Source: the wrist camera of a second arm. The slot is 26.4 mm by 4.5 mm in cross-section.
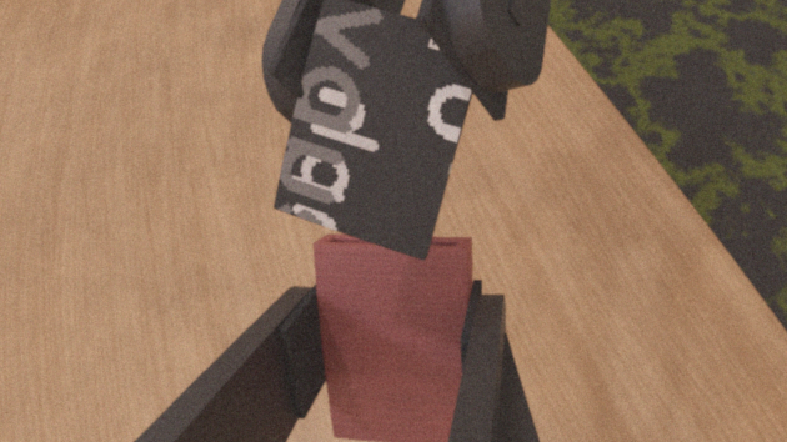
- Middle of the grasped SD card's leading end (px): [348, 233]
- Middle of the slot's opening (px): [392, 241]
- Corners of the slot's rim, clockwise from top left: [328, 241], [335, 236], [458, 240], [455, 245]
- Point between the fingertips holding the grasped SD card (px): [383, 95]
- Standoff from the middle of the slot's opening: 0.0091 m
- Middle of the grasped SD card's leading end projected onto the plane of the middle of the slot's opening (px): [351, 293]
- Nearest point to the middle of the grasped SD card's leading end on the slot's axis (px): [391, 196]
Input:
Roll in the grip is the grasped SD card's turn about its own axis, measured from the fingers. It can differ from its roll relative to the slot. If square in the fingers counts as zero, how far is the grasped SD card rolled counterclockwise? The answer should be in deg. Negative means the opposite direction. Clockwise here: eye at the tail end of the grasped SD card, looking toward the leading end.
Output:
20.9
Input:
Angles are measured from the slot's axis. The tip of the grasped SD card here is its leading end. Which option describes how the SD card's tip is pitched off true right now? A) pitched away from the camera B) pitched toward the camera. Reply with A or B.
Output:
A
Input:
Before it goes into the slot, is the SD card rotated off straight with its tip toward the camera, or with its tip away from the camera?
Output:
It's rotated with its tip away from the camera.
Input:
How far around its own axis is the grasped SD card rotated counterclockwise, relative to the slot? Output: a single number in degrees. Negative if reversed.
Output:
-1.9
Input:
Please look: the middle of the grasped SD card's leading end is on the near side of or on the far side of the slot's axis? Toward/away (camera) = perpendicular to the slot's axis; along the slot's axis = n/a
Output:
Near side
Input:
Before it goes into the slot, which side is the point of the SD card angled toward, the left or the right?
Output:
It's angled toward the left.
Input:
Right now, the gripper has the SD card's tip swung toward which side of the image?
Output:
Left
